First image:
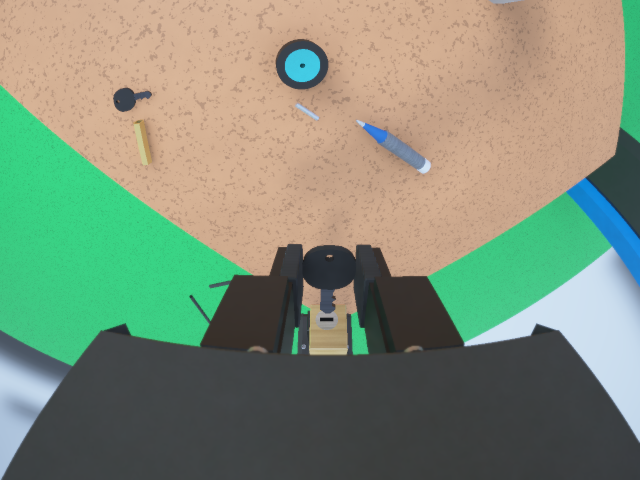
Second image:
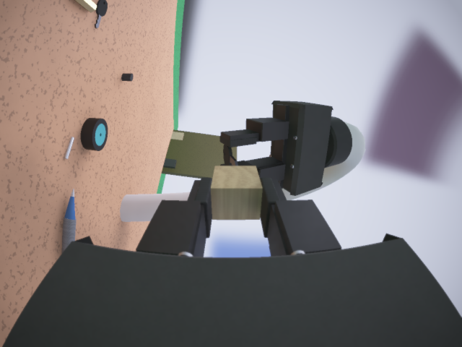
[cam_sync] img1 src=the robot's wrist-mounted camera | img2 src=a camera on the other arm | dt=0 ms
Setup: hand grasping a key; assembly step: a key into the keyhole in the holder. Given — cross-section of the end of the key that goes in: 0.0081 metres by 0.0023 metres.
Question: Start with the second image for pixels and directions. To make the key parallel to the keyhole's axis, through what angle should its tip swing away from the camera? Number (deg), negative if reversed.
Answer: 0
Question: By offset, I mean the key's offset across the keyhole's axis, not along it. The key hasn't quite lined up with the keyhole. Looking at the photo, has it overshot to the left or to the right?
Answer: It has overshot to the right.
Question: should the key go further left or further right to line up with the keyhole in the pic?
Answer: further left
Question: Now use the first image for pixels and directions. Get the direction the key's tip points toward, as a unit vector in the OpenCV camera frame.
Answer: [0.00, 0.82, 0.58]
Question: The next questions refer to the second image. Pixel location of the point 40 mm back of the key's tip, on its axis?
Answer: [225, 153]
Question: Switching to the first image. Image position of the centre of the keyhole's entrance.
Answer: [326, 319]
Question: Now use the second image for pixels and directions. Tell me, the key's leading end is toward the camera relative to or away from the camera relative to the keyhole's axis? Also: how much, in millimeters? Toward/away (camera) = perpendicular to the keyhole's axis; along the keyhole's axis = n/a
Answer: Away, 0.4 mm
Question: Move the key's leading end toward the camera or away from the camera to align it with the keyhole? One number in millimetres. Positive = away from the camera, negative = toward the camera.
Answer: -0.4
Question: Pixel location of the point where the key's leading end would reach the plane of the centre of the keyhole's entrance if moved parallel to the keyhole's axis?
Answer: [237, 178]
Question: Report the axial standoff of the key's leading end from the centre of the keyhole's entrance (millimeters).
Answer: 25.7 mm
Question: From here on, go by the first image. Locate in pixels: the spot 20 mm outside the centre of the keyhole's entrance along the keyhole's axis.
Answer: [327, 306]
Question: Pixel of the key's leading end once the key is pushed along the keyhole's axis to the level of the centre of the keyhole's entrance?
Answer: [327, 328]
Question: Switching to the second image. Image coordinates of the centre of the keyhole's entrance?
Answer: [229, 178]
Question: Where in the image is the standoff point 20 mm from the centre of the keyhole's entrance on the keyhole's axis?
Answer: [230, 168]
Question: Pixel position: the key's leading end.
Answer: [236, 166]
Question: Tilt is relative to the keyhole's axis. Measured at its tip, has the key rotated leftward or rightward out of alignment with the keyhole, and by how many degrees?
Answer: Rightward, 16°
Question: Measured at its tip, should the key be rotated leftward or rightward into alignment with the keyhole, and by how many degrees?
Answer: Leftward, 16°
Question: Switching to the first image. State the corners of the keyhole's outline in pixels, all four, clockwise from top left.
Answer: [319, 317], [333, 317], [333, 321], [319, 321]
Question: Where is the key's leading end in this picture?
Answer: [327, 311]
